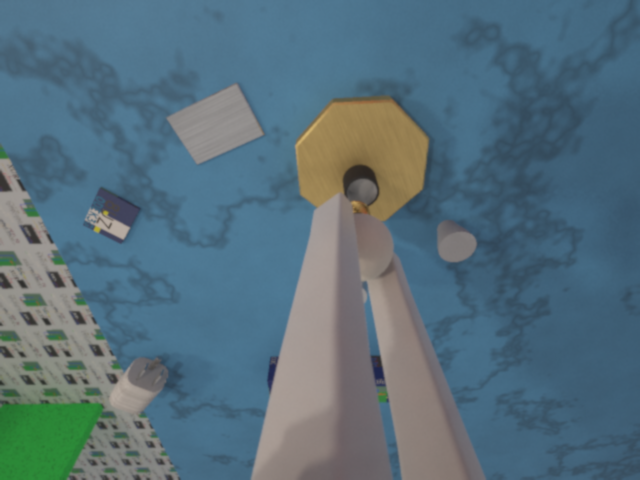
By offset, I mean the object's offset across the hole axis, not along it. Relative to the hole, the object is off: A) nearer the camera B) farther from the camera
B
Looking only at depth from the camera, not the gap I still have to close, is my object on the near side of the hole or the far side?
It's on the far side.
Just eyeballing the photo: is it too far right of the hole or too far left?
It's too far left.
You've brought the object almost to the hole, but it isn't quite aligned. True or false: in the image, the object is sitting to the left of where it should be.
True
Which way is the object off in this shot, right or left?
It's off to the left.
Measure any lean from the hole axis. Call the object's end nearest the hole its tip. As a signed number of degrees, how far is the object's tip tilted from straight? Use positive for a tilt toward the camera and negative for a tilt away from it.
-4°
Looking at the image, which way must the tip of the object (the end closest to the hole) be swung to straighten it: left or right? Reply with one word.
left
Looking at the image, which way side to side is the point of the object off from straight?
Right
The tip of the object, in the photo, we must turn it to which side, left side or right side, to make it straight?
left
